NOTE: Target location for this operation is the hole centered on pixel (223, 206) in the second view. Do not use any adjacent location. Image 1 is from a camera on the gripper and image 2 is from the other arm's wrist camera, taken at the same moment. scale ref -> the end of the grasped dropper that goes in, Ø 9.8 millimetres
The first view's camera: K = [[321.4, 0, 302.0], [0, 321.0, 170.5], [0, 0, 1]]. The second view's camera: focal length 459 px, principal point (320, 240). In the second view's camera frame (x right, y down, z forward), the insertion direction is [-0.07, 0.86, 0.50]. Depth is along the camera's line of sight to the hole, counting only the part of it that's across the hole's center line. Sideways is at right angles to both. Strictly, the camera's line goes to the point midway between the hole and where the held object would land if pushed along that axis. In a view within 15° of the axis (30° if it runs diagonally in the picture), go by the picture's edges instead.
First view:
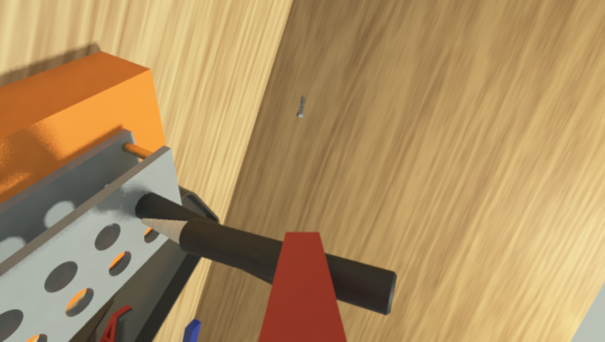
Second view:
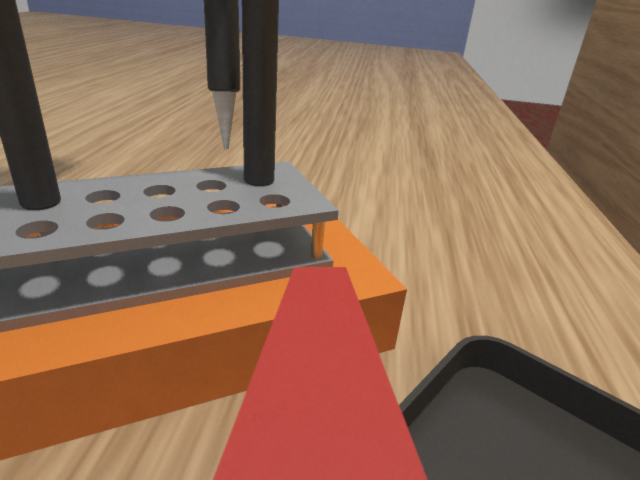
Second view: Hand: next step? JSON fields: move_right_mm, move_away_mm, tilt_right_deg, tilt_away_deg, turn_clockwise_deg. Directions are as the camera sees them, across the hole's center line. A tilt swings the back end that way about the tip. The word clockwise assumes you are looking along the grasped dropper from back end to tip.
{"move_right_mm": -1.8, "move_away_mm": -30.6, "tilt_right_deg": 0, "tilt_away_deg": -12, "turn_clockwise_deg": 0}
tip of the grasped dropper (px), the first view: (143, 220)
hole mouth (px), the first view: (120, 263)
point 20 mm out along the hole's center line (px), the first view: (155, 282)
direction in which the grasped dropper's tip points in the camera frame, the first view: [-0.93, -0.17, 0.33]
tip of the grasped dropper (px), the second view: (226, 149)
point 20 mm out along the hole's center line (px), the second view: (221, 156)
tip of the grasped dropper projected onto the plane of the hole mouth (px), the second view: (227, 175)
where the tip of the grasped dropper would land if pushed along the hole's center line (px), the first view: (119, 209)
